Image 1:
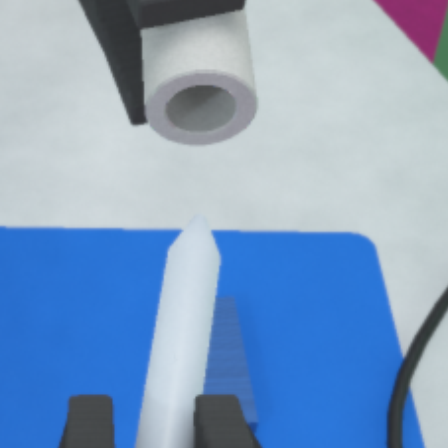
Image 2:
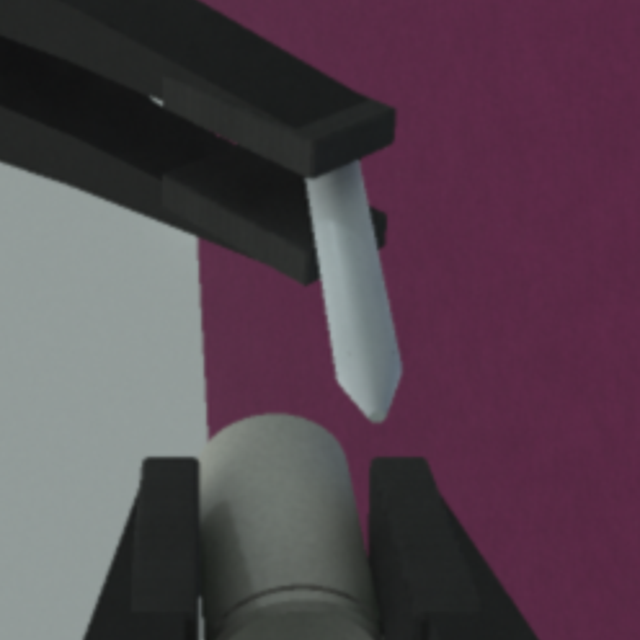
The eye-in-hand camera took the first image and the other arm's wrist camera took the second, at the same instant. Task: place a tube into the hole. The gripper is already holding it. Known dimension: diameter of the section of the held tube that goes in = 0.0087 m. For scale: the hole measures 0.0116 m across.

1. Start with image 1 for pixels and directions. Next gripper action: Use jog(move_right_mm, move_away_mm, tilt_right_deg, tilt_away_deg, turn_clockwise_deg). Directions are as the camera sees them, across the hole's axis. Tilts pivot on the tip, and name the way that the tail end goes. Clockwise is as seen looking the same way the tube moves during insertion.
jog(1.7, -14.6, 11, 1, 0)

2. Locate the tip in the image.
(199, 218)

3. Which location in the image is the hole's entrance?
(201, 110)

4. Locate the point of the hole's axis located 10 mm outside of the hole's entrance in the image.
(205, 157)

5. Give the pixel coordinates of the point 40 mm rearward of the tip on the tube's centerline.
(166, 436)

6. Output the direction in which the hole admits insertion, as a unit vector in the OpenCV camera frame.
[-0.01, -0.79, 0.61]

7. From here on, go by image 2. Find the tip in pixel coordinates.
(377, 416)

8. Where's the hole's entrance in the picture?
(270, 474)

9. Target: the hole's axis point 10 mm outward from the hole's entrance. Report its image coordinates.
(263, 422)

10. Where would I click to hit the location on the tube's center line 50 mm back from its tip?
(333, 174)

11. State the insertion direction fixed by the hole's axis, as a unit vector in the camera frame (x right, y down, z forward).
[0.05, 0.47, -0.88]

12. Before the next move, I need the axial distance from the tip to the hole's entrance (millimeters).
11 mm

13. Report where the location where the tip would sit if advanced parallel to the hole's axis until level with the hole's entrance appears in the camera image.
(391, 473)

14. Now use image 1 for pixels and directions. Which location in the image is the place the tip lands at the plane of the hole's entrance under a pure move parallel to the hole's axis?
(195, 167)
